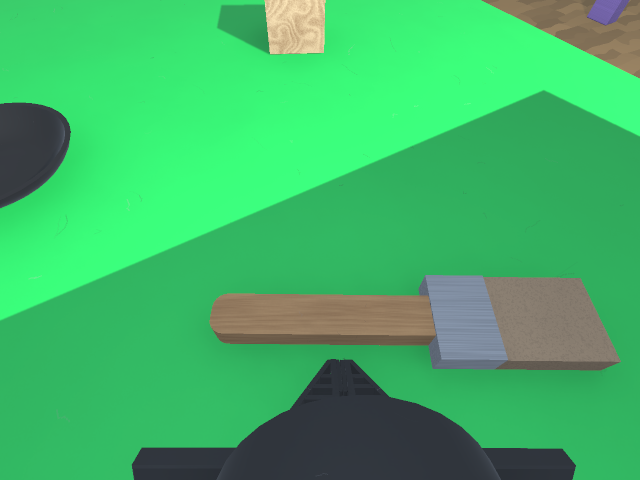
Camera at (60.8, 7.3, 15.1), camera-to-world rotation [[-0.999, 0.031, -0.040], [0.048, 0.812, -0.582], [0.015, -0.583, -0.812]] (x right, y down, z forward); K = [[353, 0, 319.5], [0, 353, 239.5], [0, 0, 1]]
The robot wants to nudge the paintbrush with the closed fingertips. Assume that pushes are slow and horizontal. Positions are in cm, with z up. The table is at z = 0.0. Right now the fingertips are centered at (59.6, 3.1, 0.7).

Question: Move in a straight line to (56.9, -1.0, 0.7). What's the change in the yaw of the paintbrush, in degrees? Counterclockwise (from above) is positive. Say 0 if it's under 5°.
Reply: -26

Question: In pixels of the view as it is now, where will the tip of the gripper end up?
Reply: (388, 271)

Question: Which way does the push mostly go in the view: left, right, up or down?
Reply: up

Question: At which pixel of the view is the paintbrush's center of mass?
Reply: (431, 320)

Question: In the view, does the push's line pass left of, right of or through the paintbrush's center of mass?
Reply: Left of it
